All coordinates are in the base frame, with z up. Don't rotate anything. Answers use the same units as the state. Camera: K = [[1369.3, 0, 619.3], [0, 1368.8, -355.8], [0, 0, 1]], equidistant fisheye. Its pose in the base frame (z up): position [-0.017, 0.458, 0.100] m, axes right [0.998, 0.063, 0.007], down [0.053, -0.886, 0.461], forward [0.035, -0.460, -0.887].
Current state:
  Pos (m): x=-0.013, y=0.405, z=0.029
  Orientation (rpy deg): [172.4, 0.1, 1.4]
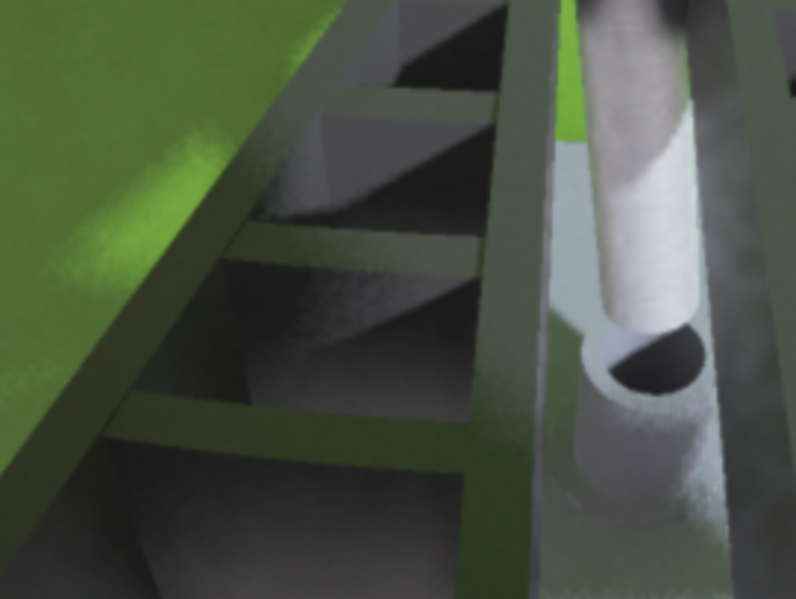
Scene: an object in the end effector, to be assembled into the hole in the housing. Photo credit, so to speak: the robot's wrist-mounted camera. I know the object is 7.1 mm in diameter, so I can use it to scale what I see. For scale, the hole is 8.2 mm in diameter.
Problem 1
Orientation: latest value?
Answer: [172.4, 0.1, 1.4]
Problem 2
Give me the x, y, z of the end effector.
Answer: x=-0.013, y=0.405, z=0.029
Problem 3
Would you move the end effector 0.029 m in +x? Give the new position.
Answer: x=0.016, y=0.405, z=0.029
